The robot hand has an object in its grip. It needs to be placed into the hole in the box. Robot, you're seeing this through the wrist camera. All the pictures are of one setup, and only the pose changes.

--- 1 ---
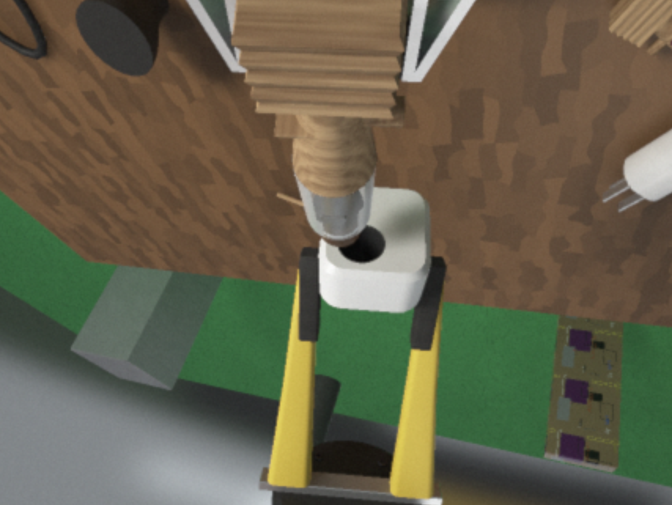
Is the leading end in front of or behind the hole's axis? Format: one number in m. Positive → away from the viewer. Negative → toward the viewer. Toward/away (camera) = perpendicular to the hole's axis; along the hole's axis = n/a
-0.003

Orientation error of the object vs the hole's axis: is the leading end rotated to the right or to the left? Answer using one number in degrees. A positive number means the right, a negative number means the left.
1

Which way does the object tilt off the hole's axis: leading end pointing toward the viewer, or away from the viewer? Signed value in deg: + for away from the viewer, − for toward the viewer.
21
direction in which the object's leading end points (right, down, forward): [0.05, 0.14, 0.99]

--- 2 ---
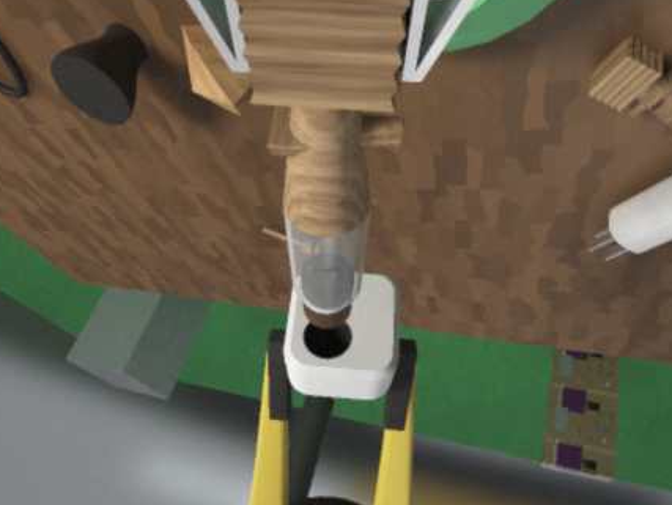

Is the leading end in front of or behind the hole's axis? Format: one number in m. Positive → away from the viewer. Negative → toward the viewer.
0.000

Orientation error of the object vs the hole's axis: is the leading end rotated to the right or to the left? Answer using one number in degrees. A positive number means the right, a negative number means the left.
0

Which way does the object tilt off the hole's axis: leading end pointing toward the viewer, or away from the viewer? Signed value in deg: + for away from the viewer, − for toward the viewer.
0
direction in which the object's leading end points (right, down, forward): [0.00, 0.47, 0.88]

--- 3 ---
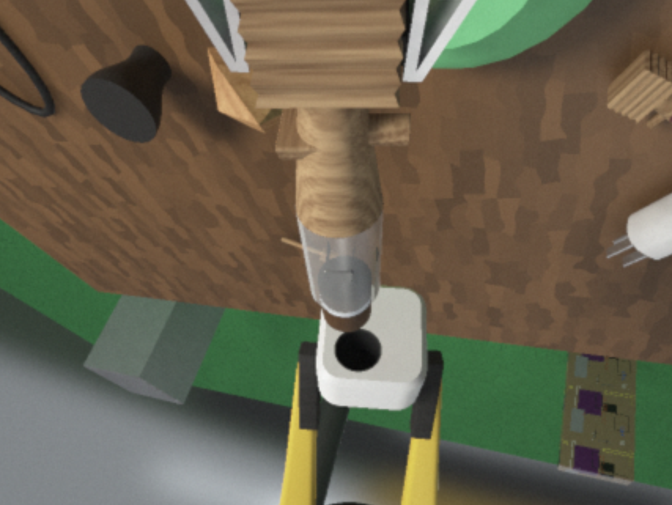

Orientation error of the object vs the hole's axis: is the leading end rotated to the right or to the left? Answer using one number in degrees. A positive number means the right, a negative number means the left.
2

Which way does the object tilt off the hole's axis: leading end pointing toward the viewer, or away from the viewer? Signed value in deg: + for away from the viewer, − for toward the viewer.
0
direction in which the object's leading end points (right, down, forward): [0.07, 0.49, 0.87]

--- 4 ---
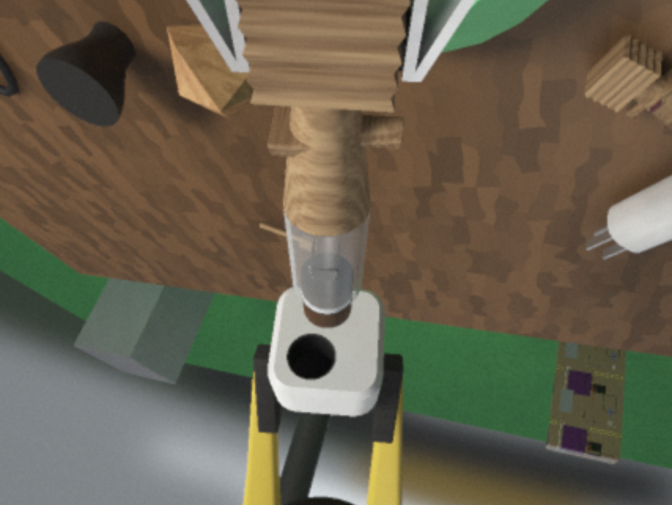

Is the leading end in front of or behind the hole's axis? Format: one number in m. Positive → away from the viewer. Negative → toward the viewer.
0.006

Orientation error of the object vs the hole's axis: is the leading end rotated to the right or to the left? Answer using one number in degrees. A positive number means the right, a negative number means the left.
-1

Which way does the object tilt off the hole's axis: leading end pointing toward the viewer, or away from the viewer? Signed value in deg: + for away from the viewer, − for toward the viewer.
-2
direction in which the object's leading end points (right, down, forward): [0.00, 0.47, 0.88]
